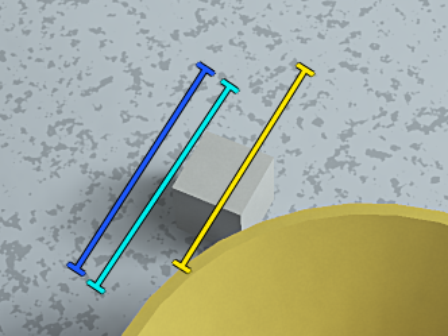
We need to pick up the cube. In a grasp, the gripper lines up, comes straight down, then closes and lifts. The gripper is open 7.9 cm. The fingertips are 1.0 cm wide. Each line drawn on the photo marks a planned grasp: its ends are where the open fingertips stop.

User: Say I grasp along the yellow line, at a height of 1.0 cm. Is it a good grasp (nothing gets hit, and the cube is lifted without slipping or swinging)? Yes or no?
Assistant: Yes
